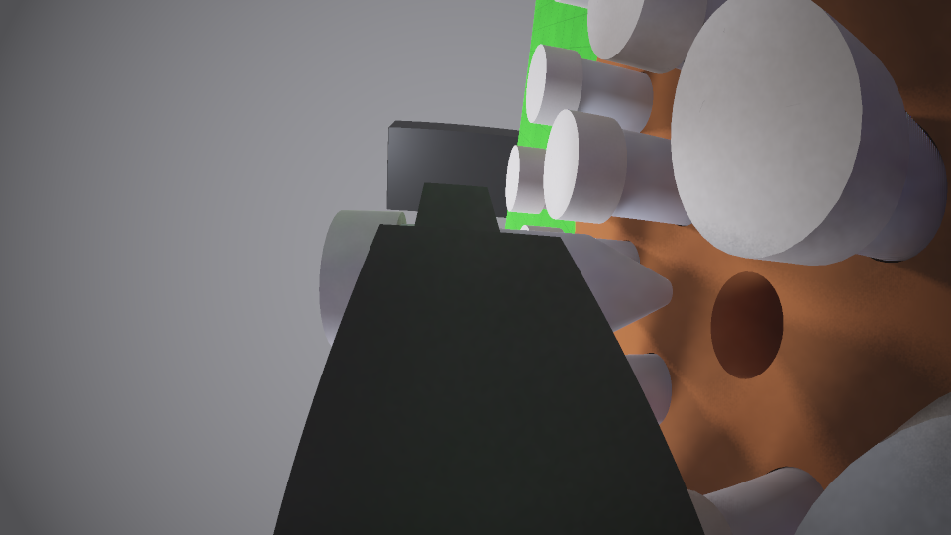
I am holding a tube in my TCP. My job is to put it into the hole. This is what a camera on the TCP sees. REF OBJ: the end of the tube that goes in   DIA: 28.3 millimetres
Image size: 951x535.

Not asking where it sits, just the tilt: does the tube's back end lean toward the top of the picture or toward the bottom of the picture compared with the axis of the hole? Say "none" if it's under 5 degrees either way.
none
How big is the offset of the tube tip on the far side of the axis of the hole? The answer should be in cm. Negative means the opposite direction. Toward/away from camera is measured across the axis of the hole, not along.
1.26
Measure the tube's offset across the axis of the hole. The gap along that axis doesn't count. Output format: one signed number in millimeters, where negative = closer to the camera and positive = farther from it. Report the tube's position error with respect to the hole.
12.6
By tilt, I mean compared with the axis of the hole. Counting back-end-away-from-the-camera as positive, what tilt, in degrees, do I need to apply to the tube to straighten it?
-2 degrees
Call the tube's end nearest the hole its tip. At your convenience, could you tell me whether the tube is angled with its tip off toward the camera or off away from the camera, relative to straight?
Toward
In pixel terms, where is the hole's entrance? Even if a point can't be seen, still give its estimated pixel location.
[743, 325]
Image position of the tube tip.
[665, 292]
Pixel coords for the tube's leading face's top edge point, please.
[665, 279]
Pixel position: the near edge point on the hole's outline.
[783, 327]
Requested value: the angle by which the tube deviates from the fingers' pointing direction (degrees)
91 degrees
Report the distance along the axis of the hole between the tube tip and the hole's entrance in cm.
1.97 cm
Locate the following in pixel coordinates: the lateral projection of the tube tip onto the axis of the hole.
[692, 326]
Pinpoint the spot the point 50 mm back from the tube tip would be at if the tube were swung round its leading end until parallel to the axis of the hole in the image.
[487, 283]
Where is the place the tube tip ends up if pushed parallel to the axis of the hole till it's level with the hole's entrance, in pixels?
[715, 294]
